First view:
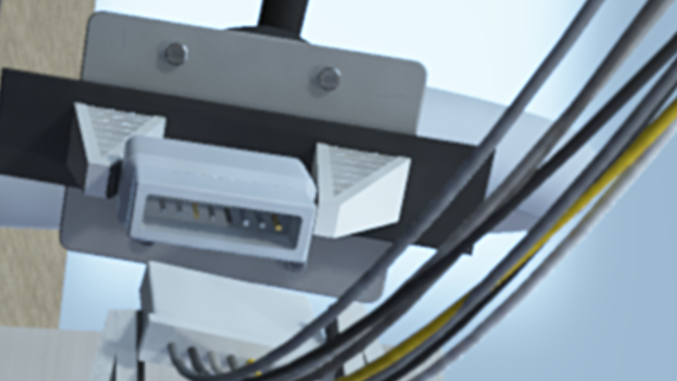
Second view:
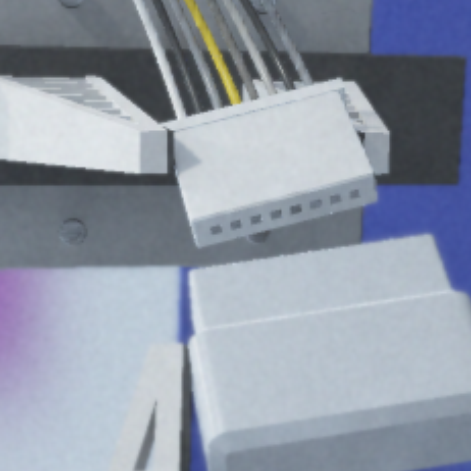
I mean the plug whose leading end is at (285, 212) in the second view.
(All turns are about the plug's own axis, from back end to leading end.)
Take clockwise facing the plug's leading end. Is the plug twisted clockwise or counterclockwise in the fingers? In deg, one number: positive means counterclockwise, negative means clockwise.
16
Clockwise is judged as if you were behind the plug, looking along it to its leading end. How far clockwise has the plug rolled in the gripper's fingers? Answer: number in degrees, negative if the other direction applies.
16
